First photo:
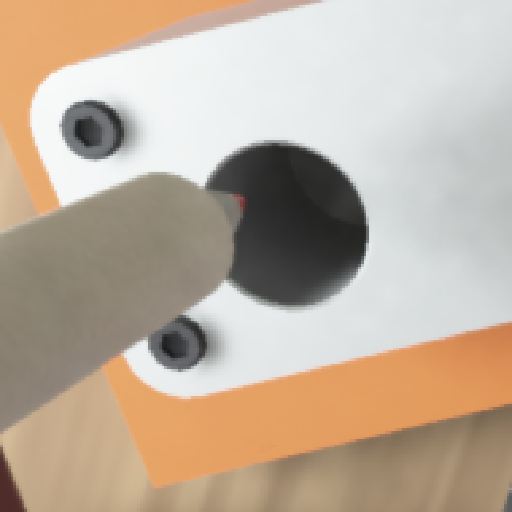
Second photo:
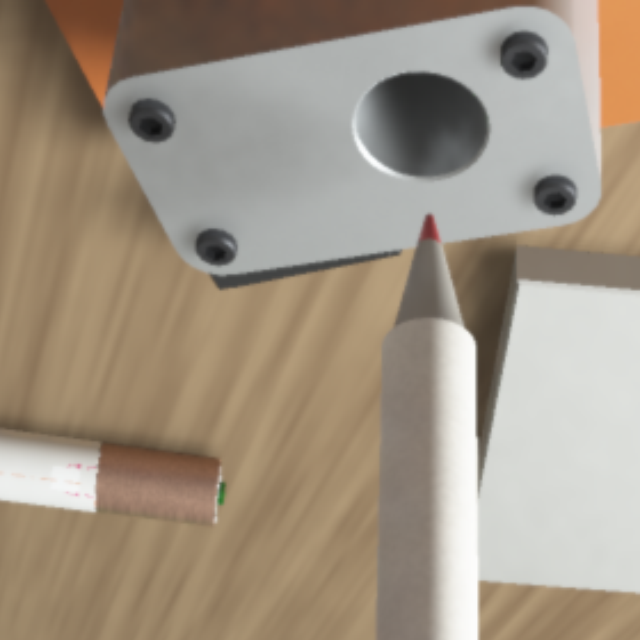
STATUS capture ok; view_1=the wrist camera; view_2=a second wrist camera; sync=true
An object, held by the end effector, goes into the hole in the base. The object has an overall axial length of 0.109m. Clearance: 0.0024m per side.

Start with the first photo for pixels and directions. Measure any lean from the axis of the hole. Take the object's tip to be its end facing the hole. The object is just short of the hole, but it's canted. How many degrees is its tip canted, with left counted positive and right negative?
-1.9°

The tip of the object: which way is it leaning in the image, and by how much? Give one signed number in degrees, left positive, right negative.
-1.9°

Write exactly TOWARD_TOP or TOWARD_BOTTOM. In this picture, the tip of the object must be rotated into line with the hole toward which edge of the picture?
TOWARD_TOP

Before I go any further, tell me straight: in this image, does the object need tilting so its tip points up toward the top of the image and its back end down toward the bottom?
Yes

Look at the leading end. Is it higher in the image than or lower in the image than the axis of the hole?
higher

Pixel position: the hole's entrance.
[285, 227]

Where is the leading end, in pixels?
[239, 202]

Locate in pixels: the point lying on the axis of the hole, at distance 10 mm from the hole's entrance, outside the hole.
[258, 253]

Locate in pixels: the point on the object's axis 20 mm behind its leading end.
[158, 244]

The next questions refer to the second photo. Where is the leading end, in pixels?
[429, 216]

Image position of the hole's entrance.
[421, 128]

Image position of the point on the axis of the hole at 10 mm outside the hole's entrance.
[417, 193]

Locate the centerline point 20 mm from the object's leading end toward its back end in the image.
[428, 362]

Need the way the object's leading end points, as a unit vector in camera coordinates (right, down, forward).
[0.00, -0.91, 0.41]

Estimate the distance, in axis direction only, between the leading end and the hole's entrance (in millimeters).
9

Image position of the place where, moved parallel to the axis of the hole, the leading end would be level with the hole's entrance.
[432, 158]

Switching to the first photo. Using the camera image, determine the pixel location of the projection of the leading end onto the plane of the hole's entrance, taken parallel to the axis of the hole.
[265, 180]

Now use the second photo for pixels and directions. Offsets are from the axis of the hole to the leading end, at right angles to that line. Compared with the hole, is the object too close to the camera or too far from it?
Too far

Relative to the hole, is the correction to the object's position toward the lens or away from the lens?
Toward the lens
